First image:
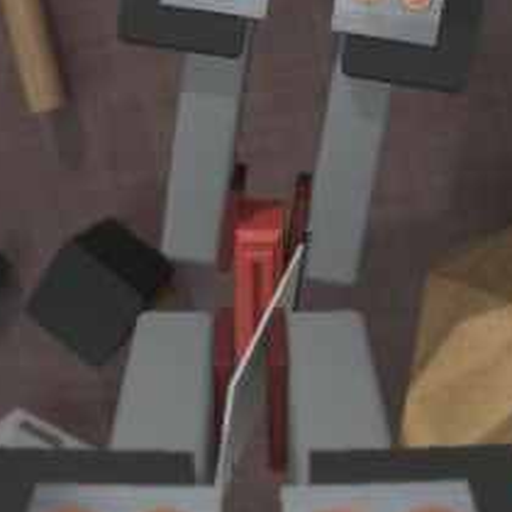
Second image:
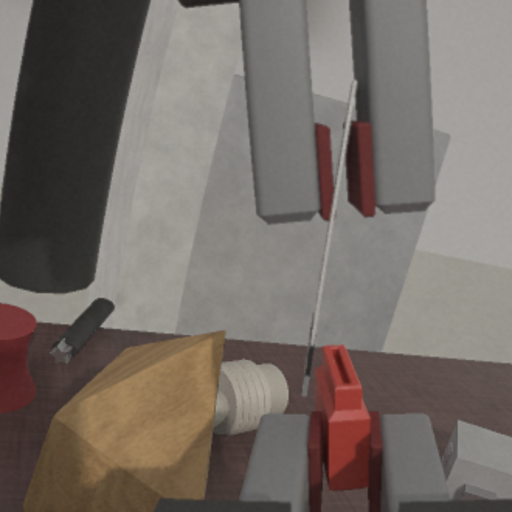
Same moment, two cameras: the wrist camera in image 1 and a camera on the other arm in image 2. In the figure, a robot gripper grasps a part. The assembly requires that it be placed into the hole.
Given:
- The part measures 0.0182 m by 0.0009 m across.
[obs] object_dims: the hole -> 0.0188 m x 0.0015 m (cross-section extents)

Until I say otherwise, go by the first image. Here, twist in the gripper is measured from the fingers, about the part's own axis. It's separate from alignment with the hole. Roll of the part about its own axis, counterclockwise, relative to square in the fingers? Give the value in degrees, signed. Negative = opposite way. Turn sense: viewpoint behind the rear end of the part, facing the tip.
-8
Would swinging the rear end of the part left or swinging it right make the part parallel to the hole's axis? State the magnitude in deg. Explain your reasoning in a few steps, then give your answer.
Tip at (303, 273)
50 mm back along its center line: (233, 426)
If it were straight, that would be at (297, 436)
The difference has a component of 64.6 px left
At about 8.16 px/mm, that's 64.6 / 8.16 = 7.9 mm
Its rear end leans asin(7.9 / 50) = 9° that way, so its tip points right
So: Right, 9 degrees
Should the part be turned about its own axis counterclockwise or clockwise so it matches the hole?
Counterclockwise
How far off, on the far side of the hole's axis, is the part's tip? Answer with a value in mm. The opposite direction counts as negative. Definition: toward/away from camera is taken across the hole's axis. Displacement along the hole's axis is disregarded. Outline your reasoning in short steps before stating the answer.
The first image: tip at (303, 273), hole at (257, 313)
The second image: tip at (306, 375), hole at (340, 364)
Let g be the gap along the axis, d the offset away from the first image's camera, and s the offset to the right in the first image
s ≈ 7.3 mm
In the first image it looks -7.7 mm out along the axis: 0.44 g + 0.9 d - 0.04 s = -7.7
In the second image it looks -2.3 mm out along the axis: 0.92 g + 0.39 d - 0.03 s = -2.3
Solving: g = 1.5 mm, d = -9.0 mm
So: -9.0
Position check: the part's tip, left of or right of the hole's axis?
Right
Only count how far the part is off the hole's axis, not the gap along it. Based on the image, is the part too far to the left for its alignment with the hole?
No
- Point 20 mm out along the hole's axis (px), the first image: (250, 369)
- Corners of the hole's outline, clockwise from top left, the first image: (252, 263), (261, 263), (261, 361), (253, 361)
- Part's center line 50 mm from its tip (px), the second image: (348, 114)
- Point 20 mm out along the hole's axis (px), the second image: (340, 271)
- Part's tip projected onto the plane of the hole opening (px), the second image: (306, 383)
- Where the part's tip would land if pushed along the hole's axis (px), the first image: (304, 269)
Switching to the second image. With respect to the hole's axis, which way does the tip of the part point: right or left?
Left
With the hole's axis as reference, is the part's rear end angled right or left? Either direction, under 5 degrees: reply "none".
Right
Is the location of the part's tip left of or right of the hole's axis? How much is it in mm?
Left, 6.9 mm
